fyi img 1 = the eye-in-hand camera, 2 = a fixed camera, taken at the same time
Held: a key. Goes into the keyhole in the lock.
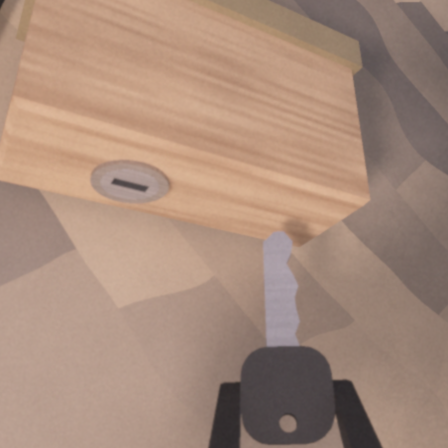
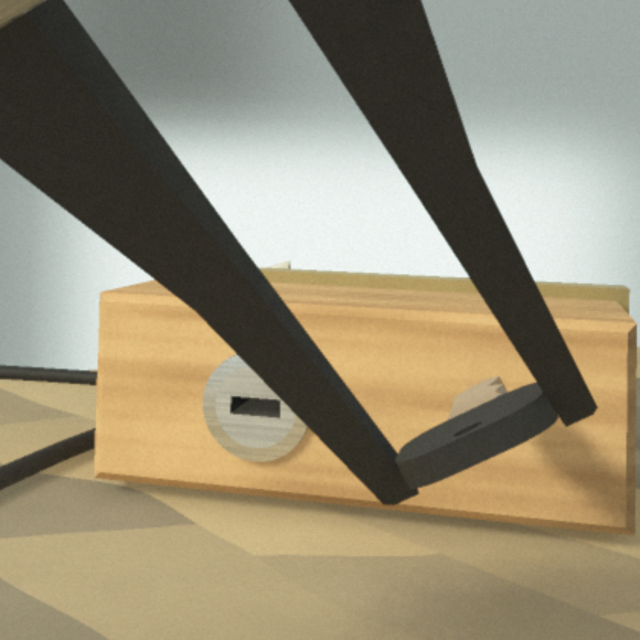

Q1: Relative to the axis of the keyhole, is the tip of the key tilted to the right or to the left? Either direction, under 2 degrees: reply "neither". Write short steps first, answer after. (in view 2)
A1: Tip at [484, 390]
50 mm back along its center line: [473, 446]
If it were straight, that would be at [473, 446]
The difference has a component of 0.0 px to the left
At about 8.28 px/mm, that's 0.0 / 8.28 = 0.0 mm
Its back end leans asin(0.0 / 50) = 0° that way
Answer: neither

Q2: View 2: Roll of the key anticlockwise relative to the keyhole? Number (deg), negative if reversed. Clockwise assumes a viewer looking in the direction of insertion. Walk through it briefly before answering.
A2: Across its tip, its midline runs from [477, 393] to [491, 386]
Matched to the keyhole, that would run from [476, 389] to [492, 390]
So it's rolled about 30° anticlockwise
Answer: 30

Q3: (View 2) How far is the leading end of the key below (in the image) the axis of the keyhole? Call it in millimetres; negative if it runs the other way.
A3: -6.0

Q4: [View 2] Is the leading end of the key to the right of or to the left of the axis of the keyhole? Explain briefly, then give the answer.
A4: Tip at [484, 390], keyhole at [255, 406]
Gap along the axis ≈ 8.1 mm
Pushed straight in, it lands at [485, 383]
Its miss has a component of 230.7 px to the right
Scale that way ≈ 5.85 px/mm
Offset = 230.7 / 5.85 = 39.4 mm
Answer: right

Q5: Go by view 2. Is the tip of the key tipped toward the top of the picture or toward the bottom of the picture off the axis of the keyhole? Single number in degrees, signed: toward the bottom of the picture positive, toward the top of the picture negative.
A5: 0

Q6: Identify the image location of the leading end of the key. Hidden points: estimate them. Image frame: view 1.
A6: [278, 233]

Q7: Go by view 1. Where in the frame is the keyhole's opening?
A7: [130, 185]

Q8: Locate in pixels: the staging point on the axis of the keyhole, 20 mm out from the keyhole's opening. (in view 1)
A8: [122, 258]

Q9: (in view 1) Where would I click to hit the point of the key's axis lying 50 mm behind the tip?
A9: [288, 436]

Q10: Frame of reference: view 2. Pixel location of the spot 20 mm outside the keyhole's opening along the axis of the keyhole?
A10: [231, 425]

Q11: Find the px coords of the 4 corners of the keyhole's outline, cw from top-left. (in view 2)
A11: [230, 395], [280, 399], [280, 418], [230, 413]

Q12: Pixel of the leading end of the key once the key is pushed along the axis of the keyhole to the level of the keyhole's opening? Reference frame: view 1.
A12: [277, 207]
